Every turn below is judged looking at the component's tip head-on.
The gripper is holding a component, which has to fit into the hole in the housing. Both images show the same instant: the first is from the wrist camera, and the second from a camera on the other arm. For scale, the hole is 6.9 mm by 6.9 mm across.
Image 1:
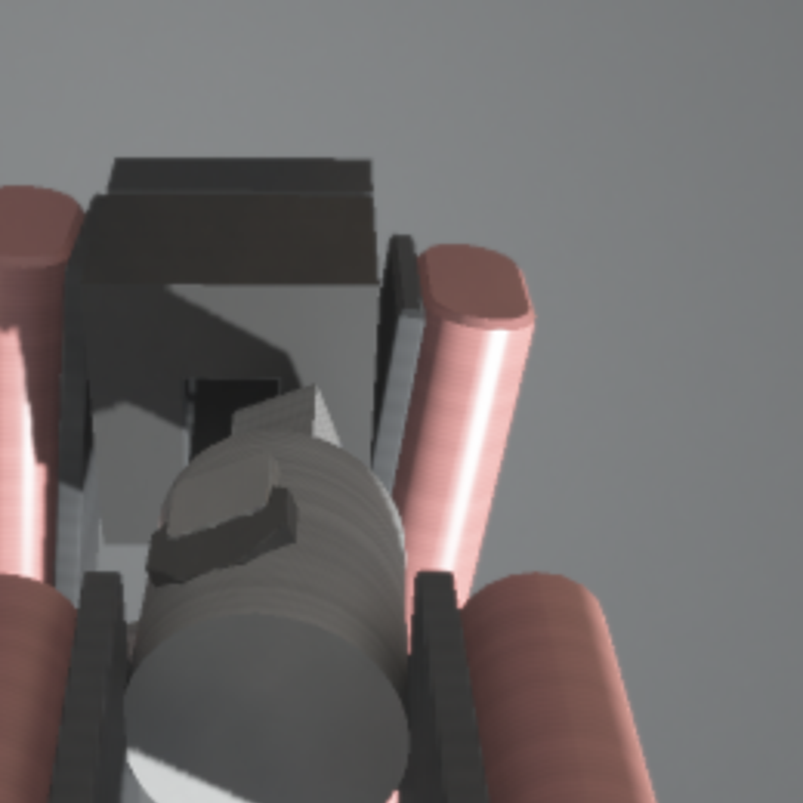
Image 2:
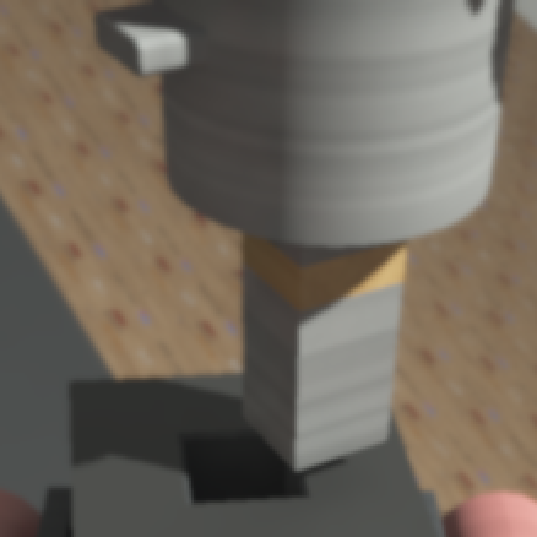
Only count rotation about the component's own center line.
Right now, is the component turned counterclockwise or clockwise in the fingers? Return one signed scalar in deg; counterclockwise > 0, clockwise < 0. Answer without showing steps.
-22
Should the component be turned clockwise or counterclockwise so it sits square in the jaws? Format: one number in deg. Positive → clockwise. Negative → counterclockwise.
-22
